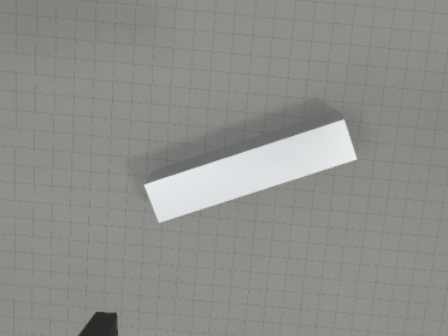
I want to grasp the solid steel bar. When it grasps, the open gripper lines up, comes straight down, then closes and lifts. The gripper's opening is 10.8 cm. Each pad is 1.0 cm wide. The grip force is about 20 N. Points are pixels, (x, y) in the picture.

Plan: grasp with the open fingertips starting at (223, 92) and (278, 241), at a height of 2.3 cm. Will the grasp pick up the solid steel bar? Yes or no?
Yes
